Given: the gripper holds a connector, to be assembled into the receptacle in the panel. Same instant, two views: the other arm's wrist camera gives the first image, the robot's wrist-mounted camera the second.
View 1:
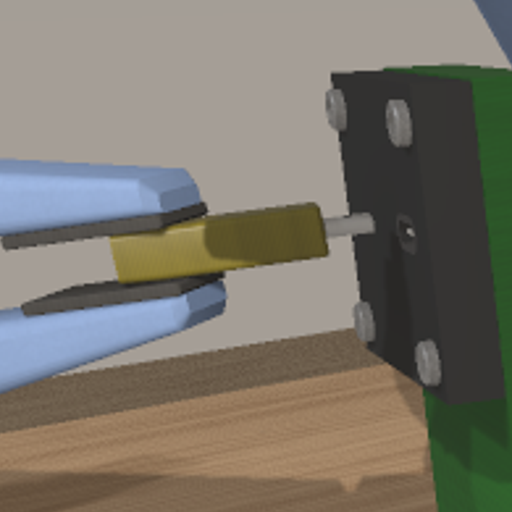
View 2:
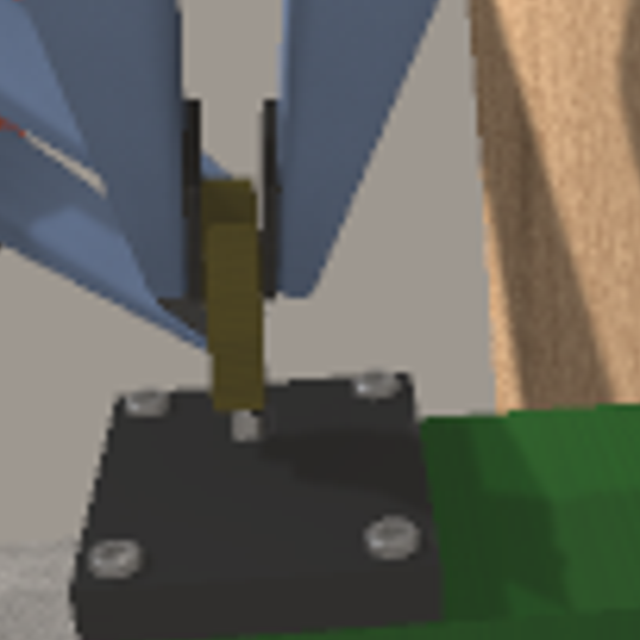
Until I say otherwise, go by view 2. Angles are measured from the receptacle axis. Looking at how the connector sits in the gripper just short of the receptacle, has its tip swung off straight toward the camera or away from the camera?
Its tip has swung 9° away from the camera.

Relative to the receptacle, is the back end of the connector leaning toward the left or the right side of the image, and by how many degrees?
Toward the right side, 3 degrees

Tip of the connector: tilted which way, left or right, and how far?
3° to the left

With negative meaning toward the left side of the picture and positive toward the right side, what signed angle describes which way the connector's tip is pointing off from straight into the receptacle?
-3°

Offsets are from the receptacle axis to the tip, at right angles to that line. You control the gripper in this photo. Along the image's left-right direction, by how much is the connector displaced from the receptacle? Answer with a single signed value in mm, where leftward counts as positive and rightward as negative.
+2.0 mm

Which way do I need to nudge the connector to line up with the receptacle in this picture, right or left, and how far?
Right, 2.0 mm

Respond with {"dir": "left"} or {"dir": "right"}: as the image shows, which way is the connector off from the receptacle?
{"dir": "left"}

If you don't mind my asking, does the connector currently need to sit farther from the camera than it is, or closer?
farther

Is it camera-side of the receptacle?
Yes.
